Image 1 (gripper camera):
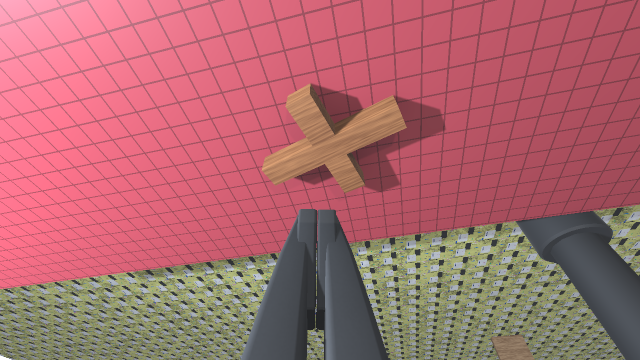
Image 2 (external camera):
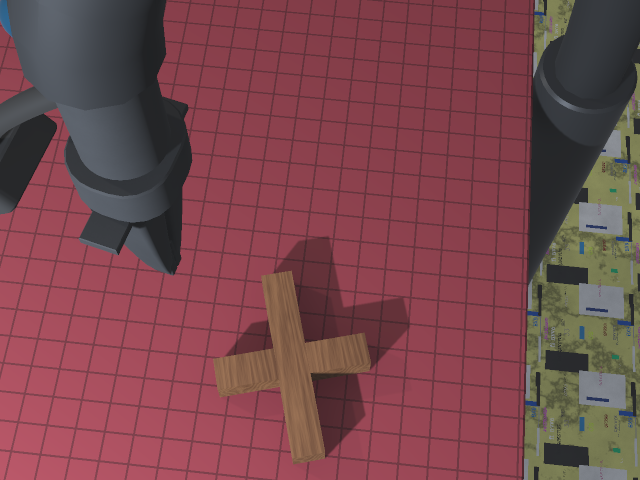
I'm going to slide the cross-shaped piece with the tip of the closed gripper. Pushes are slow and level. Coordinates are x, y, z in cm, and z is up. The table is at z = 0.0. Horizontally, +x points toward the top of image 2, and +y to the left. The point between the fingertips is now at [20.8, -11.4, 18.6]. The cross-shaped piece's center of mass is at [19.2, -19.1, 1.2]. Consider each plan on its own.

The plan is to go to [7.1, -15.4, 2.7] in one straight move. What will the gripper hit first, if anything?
Nothing

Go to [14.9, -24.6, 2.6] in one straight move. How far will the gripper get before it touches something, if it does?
All the way

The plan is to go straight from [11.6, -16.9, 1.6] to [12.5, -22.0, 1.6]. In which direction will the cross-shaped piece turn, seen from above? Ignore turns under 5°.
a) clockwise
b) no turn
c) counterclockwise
c

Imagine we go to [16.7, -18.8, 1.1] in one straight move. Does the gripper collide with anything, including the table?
Yes.

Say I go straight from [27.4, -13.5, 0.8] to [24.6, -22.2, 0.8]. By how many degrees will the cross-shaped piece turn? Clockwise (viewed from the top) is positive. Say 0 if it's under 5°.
37

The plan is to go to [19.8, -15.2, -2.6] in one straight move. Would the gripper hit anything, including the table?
Yes.

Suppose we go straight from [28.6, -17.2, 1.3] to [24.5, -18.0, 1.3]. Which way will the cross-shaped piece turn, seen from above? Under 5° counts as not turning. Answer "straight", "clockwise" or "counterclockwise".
straight

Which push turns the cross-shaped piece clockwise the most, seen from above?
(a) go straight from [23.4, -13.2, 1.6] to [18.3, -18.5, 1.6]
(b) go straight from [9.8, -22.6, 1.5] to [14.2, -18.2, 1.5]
(b)

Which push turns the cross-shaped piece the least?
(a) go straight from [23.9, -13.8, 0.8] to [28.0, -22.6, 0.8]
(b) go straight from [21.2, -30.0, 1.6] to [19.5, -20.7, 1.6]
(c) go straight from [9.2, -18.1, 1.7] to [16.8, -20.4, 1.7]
(b)

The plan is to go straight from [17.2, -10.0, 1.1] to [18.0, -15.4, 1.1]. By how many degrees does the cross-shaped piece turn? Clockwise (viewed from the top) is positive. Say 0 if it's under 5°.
0

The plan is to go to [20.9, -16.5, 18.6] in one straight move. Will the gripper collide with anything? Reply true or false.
false

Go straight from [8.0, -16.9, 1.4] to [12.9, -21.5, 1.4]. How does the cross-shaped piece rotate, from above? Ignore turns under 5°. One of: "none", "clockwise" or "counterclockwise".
counterclockwise
